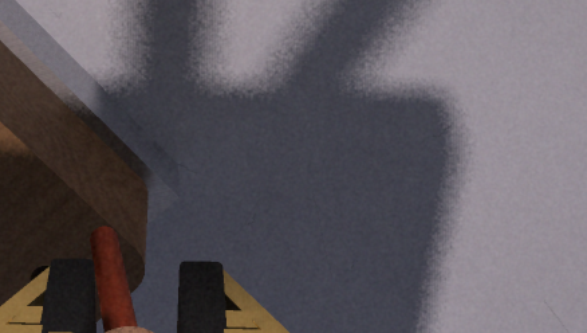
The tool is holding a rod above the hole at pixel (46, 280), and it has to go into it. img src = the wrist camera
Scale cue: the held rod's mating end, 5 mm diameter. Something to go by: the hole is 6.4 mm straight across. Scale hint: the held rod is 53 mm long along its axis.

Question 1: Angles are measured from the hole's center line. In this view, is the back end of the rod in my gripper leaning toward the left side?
No
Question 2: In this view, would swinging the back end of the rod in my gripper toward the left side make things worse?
No
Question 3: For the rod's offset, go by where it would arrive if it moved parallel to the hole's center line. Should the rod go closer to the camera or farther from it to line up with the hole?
Farther
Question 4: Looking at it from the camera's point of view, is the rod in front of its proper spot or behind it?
front
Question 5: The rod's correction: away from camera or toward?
Away from the camera.
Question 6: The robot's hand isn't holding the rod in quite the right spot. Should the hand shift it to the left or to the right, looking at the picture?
It should shift it to the left.
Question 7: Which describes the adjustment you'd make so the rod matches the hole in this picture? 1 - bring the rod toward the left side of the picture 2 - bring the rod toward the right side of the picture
1
